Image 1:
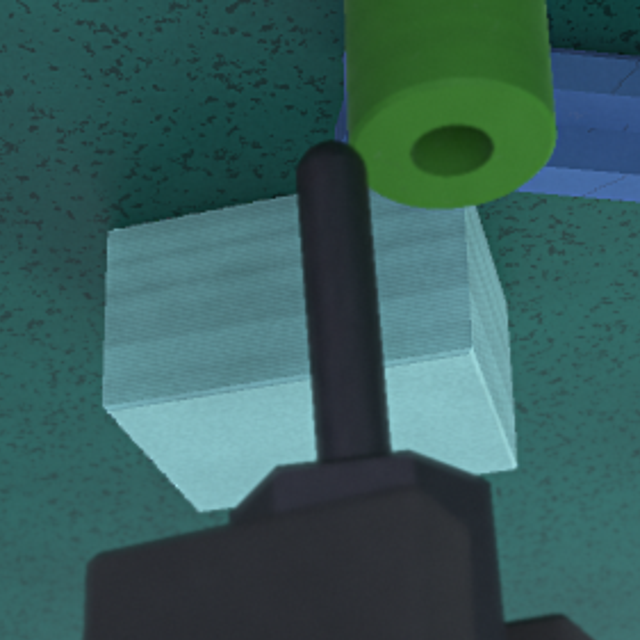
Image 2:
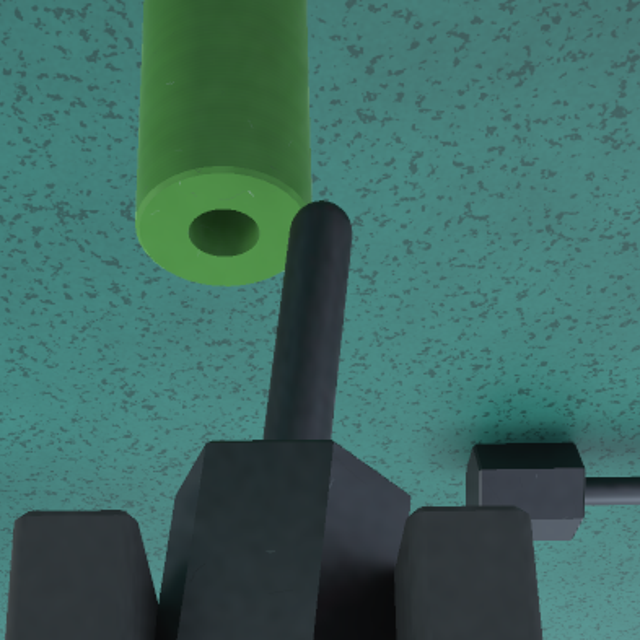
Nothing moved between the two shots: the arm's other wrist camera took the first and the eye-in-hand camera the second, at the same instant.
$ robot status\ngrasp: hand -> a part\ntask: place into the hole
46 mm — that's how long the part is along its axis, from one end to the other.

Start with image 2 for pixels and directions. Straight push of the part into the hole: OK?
Not yet. Swing the part's tail end 7° to the right, pivoting on its tip. Move the part 8.8 mm to the left and 6.3 mm away from the viewer. Then push it straight in.

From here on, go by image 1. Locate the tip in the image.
[329, 145]

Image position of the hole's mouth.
[452, 151]

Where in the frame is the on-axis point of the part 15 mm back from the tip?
[344, 333]

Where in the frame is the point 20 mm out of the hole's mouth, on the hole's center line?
[465, 381]

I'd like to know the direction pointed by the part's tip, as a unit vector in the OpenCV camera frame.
[-0.06, -0.97, 0.23]

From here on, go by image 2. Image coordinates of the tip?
[323, 209]

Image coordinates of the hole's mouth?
[224, 233]

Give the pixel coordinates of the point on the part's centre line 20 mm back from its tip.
[300, 412]

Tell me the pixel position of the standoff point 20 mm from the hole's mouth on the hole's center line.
[222, 425]

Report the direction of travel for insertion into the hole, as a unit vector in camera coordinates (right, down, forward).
[-0.01, -0.93, 0.35]

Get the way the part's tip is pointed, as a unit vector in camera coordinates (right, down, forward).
[0.11, -0.93, 0.35]

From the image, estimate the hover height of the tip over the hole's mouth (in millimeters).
2.8

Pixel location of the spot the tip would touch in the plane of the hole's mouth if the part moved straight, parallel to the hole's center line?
[323, 182]

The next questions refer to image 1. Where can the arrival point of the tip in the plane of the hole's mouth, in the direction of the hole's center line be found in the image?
[328, 114]

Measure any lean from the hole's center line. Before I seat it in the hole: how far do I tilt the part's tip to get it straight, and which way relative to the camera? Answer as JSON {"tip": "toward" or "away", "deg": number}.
{"tip": "away", "deg": 6}

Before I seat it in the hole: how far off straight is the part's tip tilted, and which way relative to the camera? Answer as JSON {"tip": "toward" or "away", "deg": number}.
{"tip": "toward", "deg": 6}
